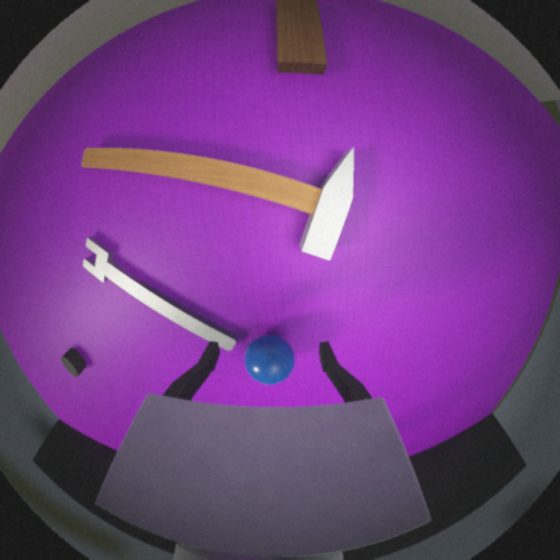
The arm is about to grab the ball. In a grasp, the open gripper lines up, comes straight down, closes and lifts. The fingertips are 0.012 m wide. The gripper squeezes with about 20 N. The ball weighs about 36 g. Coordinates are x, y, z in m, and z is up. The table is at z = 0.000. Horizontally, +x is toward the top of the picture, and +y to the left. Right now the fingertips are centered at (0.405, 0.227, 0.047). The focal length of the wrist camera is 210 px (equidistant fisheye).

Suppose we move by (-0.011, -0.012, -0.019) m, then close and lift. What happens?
A finger catches its edge, and pushes it aside.

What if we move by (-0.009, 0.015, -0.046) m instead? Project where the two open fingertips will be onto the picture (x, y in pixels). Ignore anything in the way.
(216, 325) and (294, 325)

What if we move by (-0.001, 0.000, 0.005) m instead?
(218, 352) and (319, 353)

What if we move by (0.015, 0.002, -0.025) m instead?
(221, 315) and (313, 314)

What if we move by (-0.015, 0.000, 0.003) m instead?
(221, 363) and (317, 363)

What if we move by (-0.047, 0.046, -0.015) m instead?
(187, 370) and (263, 375)

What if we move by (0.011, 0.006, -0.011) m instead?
(213, 328) and (310, 328)

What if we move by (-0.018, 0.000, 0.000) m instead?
(222, 363) and (316, 363)
